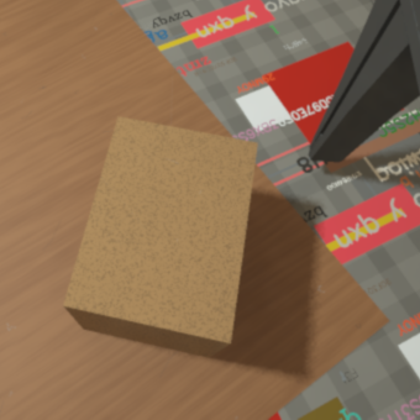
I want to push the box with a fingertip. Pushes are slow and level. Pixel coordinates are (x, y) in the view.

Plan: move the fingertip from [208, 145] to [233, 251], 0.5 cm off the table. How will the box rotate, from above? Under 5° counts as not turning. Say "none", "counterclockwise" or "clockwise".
clockwise
